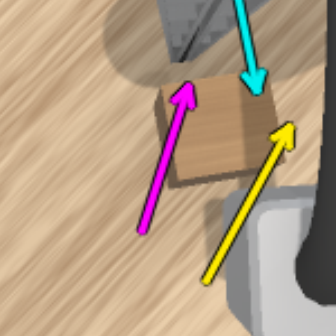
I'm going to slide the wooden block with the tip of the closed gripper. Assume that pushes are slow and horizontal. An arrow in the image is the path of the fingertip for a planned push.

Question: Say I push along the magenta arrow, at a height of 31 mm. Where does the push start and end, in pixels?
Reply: From [142, 231] to [188, 86]

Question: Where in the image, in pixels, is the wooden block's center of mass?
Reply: [215, 132]

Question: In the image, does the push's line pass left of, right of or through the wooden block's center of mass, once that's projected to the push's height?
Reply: Left of it

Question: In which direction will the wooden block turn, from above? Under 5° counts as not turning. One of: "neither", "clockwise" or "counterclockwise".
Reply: clockwise
